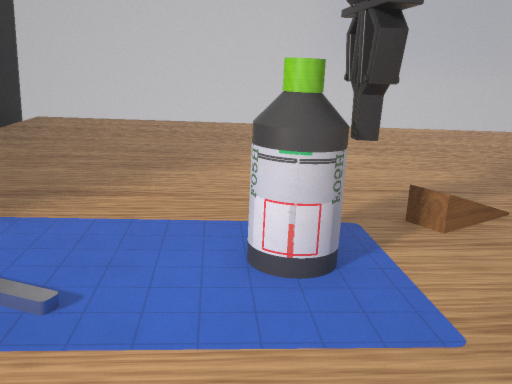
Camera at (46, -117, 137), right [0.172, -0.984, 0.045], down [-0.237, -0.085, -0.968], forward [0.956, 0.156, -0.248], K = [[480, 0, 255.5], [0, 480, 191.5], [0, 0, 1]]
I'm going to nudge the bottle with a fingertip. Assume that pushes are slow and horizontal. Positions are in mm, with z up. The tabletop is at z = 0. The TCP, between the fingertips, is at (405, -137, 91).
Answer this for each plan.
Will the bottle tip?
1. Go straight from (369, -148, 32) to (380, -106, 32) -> No.
